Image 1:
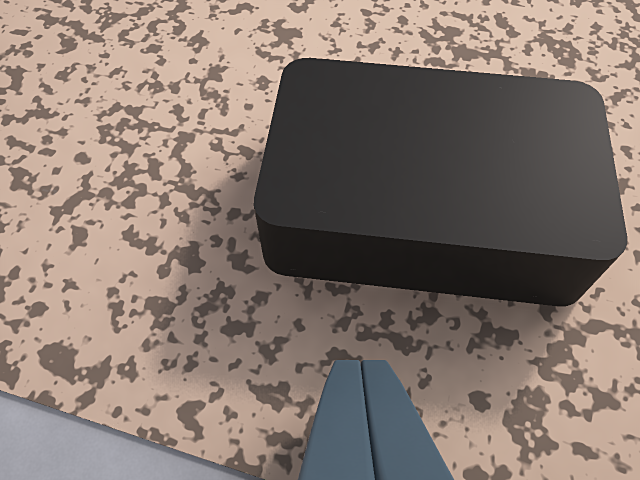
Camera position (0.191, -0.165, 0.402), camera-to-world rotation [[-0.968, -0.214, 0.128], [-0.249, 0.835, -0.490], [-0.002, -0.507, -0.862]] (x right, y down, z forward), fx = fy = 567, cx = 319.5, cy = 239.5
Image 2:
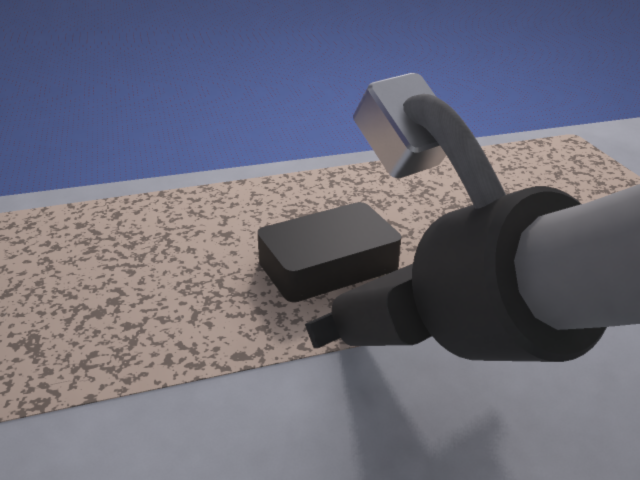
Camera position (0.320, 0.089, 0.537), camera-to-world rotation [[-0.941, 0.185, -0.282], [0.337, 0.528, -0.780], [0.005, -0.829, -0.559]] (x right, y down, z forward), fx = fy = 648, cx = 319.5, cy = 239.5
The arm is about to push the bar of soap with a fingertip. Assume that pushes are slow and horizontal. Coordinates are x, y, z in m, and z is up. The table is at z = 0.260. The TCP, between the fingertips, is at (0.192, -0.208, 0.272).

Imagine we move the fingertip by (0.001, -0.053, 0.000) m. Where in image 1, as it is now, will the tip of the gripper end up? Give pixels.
(398, 189)

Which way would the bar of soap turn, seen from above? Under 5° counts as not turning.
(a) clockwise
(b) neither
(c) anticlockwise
a

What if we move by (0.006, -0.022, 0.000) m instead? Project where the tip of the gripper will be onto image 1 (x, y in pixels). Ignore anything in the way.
(355, 281)
